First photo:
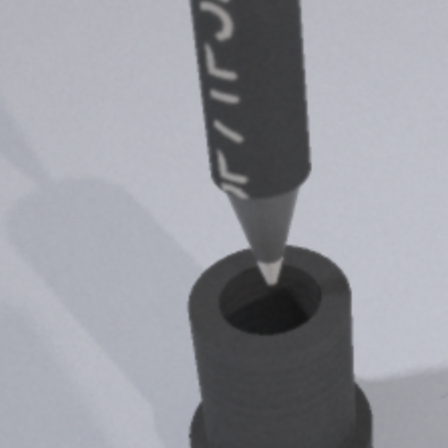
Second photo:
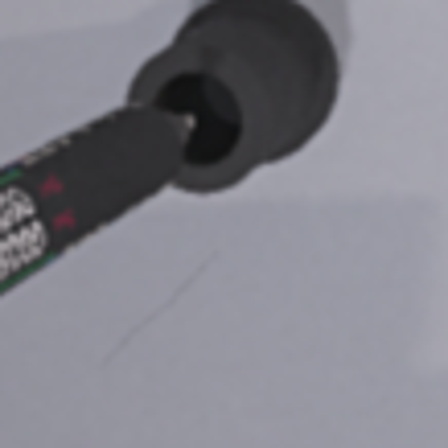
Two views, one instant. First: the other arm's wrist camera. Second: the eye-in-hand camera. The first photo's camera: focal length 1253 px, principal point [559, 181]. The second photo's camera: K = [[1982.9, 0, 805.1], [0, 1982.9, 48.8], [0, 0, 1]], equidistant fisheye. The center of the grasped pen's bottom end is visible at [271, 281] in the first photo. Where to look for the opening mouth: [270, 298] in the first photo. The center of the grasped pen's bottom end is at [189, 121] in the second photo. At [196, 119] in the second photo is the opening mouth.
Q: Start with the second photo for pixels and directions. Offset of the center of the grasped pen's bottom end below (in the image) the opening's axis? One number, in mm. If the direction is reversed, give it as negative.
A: -0.3

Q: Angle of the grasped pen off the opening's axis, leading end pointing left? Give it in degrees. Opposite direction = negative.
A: -3

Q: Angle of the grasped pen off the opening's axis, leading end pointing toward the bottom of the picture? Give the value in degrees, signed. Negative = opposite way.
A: 1

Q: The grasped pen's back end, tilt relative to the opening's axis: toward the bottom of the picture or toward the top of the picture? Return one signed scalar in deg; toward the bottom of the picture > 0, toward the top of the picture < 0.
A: -1

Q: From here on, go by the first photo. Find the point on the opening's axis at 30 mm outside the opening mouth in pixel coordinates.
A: [249, 67]

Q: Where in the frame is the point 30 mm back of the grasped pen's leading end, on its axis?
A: [248, 33]

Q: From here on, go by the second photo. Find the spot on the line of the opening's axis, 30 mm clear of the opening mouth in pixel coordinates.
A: [106, 188]

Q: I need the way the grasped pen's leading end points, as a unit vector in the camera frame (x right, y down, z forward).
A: [0.06, -0.17, 0.98]

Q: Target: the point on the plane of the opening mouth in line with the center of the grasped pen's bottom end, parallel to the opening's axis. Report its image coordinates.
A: [196, 116]

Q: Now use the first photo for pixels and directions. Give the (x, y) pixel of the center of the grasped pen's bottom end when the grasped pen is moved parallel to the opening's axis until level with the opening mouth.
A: [273, 297]
